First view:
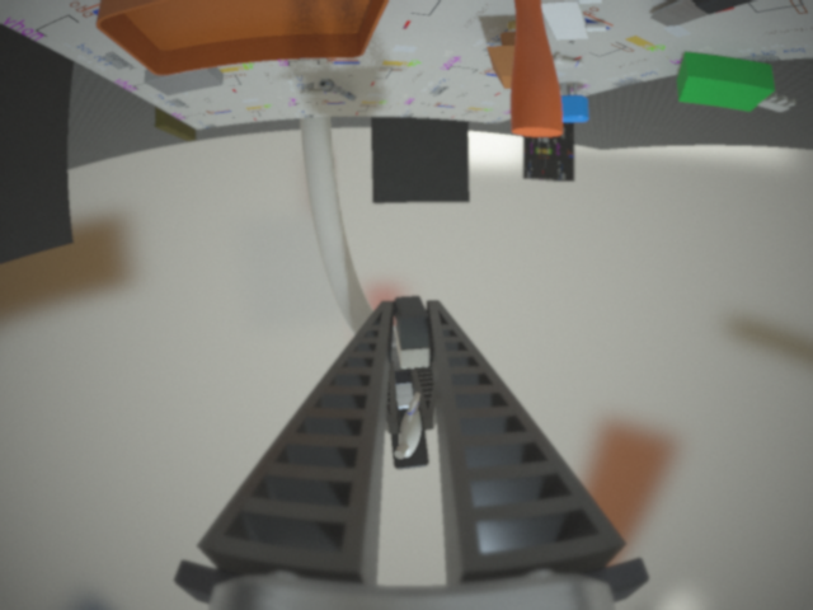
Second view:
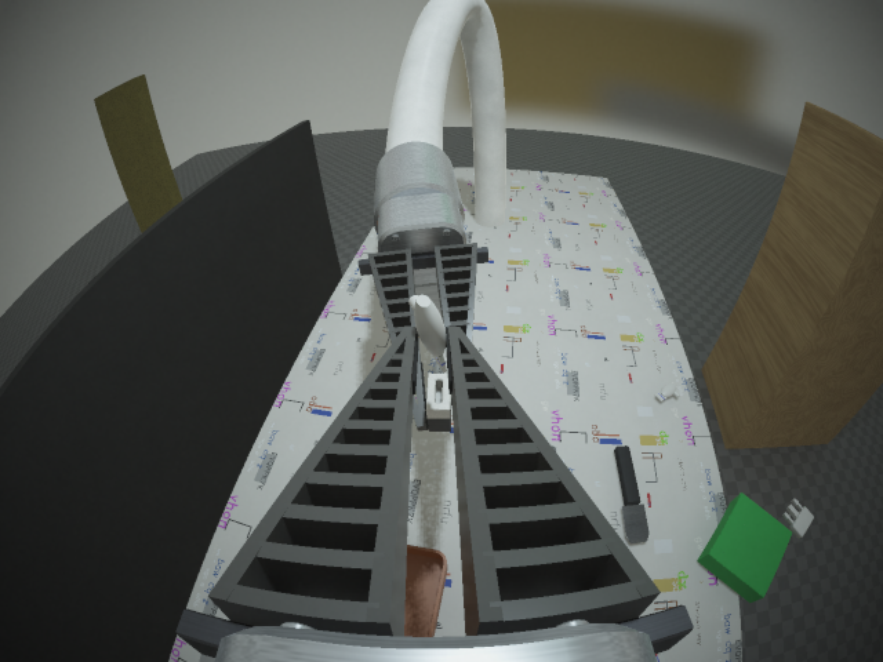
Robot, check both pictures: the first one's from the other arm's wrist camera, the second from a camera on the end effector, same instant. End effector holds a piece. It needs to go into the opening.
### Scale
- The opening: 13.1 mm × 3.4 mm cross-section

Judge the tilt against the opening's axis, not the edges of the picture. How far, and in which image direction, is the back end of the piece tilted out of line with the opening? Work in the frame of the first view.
7° to the left
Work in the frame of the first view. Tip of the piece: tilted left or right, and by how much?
Right by 7°
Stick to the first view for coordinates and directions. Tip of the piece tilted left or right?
Right
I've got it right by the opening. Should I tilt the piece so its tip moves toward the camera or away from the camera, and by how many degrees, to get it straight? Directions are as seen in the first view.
Tip toward the camera, 4°
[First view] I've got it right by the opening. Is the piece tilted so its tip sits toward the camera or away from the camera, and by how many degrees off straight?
Tip away from the camera, 4°
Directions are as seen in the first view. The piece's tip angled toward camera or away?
away
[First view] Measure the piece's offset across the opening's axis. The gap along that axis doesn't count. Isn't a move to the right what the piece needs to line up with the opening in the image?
No
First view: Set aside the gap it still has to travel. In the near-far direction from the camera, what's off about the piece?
It's too far from the camera.
